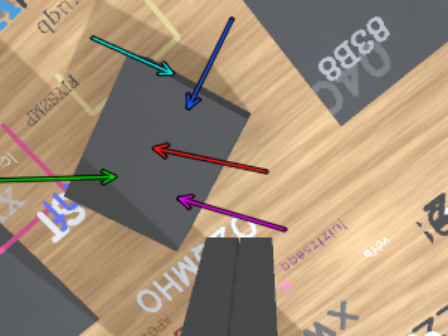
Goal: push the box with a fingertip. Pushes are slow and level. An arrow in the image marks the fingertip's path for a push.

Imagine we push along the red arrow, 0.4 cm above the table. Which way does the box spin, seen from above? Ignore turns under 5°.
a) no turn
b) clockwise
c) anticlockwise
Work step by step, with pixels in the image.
The push goes from [266, 171] to [154, 148].
In the image, it goes mostly left.
The center of mass is at [162, 152]. Projected to the push's height, it's at [168, 148].
The push's line passes through the center of mass.
Pushing left, through the center of mass, slides it with almost no turn.
Answer: a
